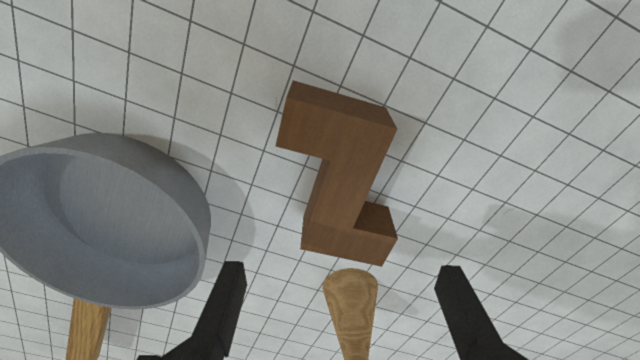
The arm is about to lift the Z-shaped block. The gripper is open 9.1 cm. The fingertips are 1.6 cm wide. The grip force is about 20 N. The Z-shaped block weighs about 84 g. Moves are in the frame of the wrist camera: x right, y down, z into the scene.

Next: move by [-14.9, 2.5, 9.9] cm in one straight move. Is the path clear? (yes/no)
no
